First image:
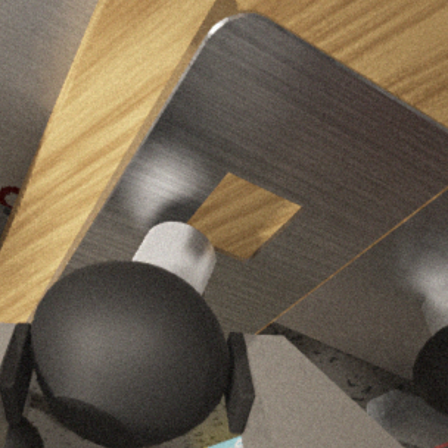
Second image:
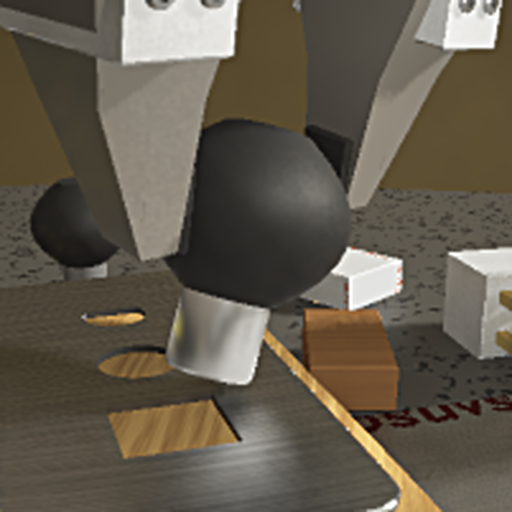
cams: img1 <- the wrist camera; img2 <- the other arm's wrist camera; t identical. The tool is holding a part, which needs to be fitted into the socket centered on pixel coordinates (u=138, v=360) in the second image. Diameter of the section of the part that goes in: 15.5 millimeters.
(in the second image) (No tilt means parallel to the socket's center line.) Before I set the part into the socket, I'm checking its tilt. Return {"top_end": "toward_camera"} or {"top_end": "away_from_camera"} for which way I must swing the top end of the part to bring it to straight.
{"top_end": "toward_camera"}
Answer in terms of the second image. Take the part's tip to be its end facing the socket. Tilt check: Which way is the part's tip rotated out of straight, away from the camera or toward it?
The tip is rotated 14° toward the camera.
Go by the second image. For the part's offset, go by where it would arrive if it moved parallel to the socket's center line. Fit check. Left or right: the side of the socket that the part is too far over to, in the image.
Right
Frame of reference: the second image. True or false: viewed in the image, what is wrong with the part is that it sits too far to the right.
True
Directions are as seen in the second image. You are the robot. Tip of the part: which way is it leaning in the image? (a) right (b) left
b
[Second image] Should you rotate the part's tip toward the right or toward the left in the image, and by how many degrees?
Toward the right, 17°
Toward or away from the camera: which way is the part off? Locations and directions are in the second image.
Toward the camera
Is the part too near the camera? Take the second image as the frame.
Yes
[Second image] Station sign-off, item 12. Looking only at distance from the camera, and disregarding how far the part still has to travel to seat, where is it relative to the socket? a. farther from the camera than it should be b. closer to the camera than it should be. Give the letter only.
b
